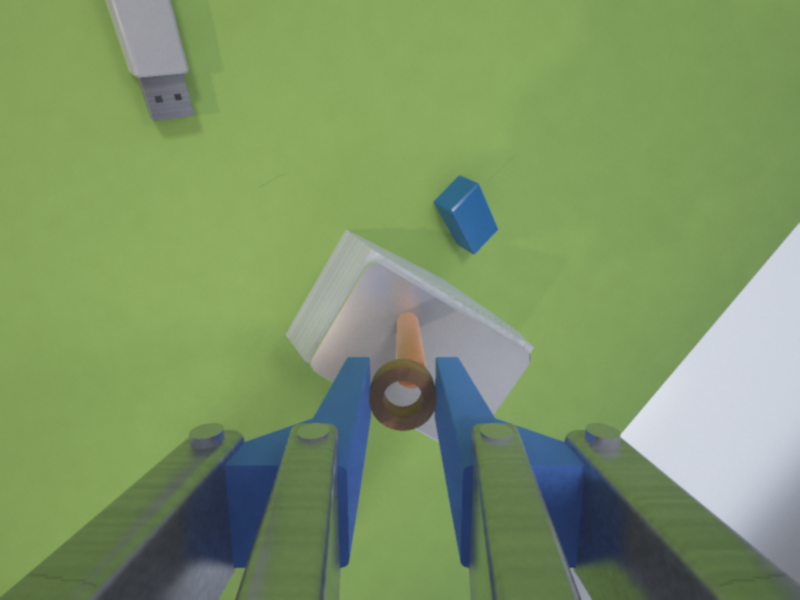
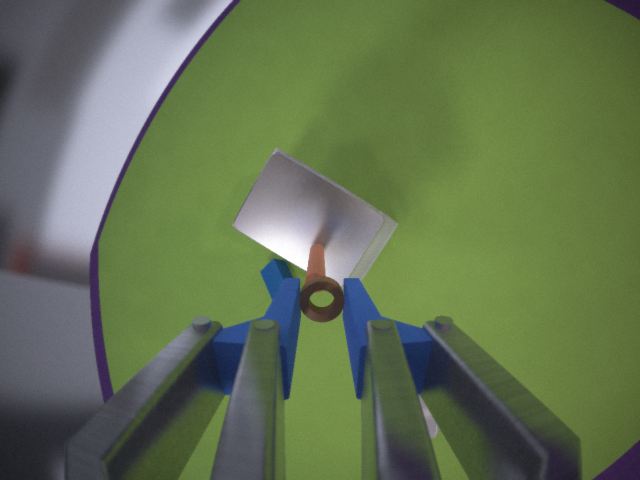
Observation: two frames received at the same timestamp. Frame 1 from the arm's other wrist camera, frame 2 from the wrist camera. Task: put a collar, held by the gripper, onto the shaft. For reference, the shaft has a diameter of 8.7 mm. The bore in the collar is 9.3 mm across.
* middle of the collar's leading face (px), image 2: (321, 295)
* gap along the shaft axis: 10.4 mm
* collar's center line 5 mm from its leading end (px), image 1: (402, 397)
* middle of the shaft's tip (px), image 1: (411, 376)
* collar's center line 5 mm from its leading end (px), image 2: (321, 301)
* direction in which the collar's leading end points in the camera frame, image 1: [0.00, -0.19, 0.98]
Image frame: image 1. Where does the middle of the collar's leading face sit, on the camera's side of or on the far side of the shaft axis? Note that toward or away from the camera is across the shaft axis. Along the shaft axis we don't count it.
camera's side
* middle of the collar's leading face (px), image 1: (402, 388)
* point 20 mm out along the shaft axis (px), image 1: (414, 408)
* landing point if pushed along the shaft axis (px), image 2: (321, 286)
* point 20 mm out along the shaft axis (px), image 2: (314, 304)
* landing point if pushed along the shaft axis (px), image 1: (402, 373)
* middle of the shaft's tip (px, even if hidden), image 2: (315, 284)
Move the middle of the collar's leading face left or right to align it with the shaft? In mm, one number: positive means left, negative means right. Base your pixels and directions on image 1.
-2.5
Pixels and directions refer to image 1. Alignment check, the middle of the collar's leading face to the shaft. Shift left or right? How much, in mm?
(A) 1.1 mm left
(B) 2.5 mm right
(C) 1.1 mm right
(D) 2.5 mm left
B
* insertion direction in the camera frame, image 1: [0.00, -0.19, 0.98]
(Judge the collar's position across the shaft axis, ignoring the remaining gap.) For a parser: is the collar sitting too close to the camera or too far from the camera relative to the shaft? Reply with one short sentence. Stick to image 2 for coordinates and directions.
It is too far from the camera.
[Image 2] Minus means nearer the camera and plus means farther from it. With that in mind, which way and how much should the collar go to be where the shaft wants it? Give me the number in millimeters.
-0.7 mm
